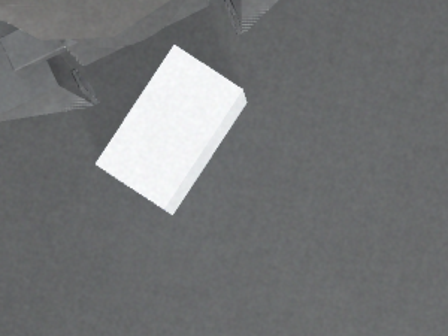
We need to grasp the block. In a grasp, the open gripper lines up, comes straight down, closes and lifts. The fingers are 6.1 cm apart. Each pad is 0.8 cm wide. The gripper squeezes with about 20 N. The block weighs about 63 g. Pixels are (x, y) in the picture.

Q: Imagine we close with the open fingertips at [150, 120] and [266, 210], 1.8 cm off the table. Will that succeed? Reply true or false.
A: false
